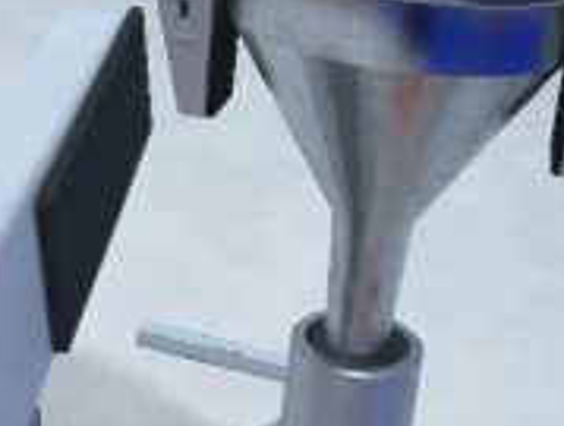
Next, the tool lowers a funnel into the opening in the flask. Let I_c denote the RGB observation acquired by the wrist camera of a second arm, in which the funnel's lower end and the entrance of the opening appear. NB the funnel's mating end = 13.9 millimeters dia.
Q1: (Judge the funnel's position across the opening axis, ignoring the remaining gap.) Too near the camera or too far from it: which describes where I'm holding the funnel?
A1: Too near the camera.
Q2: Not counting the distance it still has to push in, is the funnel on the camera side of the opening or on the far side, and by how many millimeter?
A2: On the camera side, 2 mm.
